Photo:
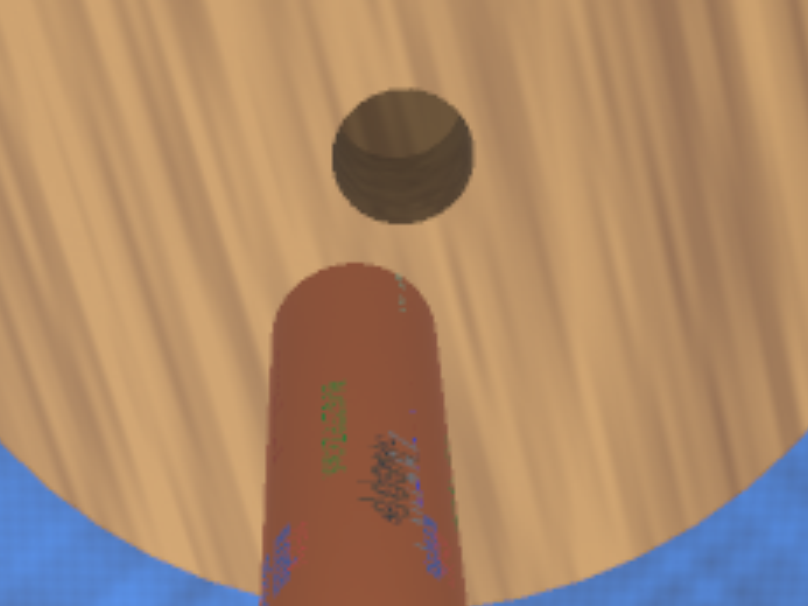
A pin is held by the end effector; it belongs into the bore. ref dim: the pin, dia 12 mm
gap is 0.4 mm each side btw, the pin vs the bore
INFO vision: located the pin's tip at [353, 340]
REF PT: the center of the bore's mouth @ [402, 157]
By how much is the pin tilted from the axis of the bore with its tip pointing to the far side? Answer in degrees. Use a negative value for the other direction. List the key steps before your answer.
Tip at [353, 340]
30 mm back along its center line: [360, 536]
If it were straight, that would be at [360, 536]
The difference has a component of 0.0 px to the near side
At about 14.32 px/mm, that's 0.0 / 14.32 = 0.0 mm
Its tail end leans asin(0.0 / 30) = 0° that way
=> 0

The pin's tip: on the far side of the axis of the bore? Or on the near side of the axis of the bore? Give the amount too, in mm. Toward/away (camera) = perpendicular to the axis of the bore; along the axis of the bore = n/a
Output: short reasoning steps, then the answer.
Tip at [353, 340], bore at [402, 157]
Gap along the axis ≈ 44.0 mm
Pushed straight in, it lands at [347, 142]
Its miss has a component of 19.0 px to the near side
Scale that way ≈ 10.62 px/mm
Offset = 19.0 / 10.62 = 1.8 mm
=> 1.8 mm to the near side

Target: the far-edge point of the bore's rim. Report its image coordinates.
[407, 224]

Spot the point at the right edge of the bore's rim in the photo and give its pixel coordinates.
[474, 151]

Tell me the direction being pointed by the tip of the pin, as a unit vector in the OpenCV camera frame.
[0.05, -0.46, 0.89]

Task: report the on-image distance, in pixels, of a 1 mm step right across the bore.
11.2
